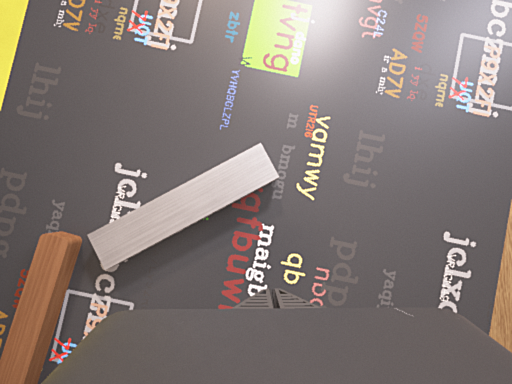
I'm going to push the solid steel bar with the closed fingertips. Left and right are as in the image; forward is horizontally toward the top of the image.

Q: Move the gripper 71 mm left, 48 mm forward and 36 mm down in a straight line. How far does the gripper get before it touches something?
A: All the way
